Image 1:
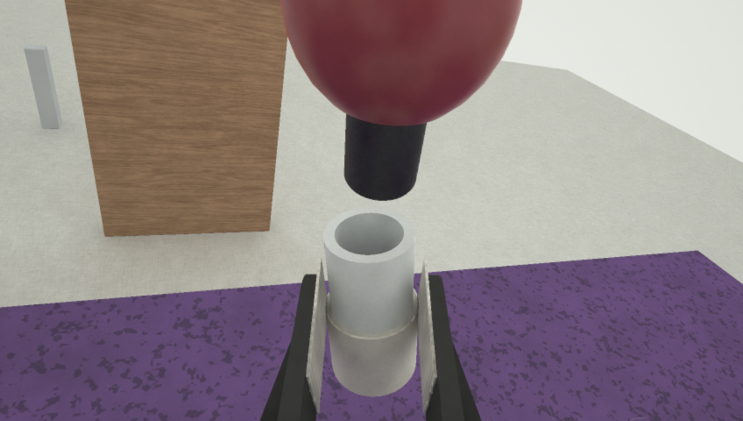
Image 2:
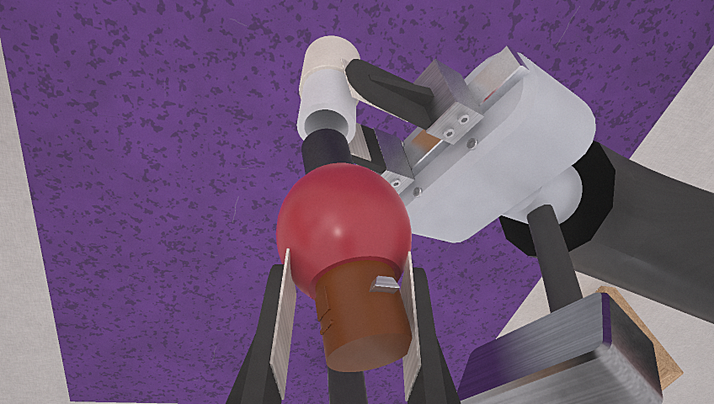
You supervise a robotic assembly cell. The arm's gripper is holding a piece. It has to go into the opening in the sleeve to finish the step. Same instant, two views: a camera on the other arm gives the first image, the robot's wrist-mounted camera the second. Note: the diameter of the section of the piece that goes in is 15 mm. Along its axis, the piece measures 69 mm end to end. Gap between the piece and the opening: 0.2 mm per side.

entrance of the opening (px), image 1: [369, 232]
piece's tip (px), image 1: [379, 177]
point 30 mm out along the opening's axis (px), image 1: [364, 102]
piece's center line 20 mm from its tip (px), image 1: [389, 90]
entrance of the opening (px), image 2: [326, 128]
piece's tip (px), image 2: [324, 146]
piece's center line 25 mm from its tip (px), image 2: [337, 203]
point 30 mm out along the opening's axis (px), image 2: [320, 190]
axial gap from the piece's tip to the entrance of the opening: 13.3 mm
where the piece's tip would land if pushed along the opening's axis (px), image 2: [326, 121]
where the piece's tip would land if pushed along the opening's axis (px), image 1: [380, 228]

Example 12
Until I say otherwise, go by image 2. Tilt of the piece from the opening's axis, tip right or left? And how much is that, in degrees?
12° left

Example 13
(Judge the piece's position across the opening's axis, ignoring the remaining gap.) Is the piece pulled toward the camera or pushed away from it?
pulled
